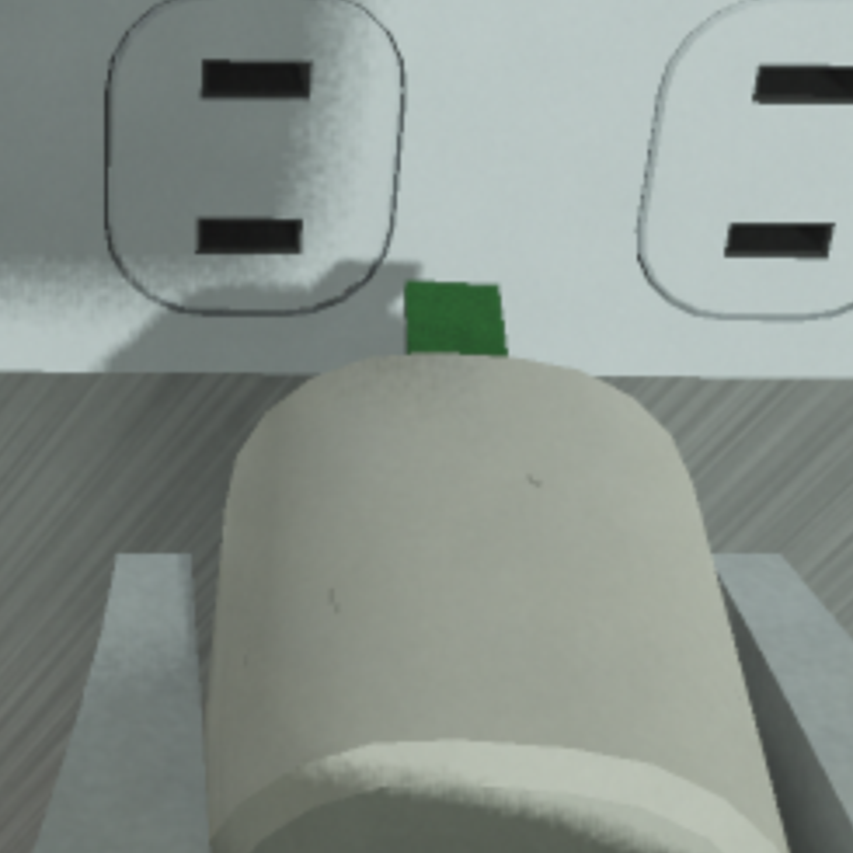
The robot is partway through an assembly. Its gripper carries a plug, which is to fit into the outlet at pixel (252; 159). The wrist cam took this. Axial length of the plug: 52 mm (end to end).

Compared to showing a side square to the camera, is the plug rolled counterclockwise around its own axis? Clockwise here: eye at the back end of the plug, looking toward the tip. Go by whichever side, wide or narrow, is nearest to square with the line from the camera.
no
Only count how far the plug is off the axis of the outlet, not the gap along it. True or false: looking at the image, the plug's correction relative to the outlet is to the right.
False
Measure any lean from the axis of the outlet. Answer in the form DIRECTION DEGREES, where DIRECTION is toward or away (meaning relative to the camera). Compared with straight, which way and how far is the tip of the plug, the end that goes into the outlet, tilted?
away 2
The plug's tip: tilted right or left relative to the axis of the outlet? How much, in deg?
6° right
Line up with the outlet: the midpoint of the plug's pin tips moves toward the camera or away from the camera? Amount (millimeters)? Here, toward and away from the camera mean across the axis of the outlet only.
13 mm toward
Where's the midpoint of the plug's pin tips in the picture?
(443, 367)
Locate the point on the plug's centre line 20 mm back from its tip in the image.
(456, 543)
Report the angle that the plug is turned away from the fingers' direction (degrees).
6
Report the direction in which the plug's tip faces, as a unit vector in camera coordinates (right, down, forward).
[0.11, -0.47, 0.88]
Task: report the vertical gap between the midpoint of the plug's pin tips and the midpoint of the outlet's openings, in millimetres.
12
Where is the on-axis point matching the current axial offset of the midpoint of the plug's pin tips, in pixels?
(263, 239)
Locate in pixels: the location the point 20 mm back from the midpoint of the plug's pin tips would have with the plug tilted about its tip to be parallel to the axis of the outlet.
(492, 546)
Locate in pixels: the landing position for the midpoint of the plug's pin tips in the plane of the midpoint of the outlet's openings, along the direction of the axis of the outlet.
(420, 281)
